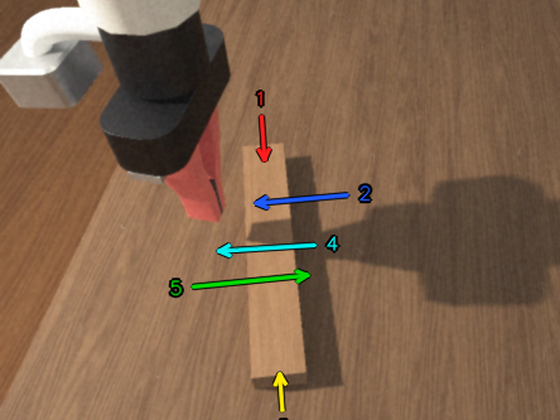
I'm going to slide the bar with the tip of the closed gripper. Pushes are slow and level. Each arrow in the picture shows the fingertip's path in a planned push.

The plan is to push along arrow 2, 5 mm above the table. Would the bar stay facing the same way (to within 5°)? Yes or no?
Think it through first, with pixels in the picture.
The push goes from (347, 195) to (256, 203).
In the picture, it goes mostly left.
The center of mass is at (270, 250).
The push's line passes above the center of mass.
Pushing left, above the center of mass, turns it counterclockwise.
Answer: No
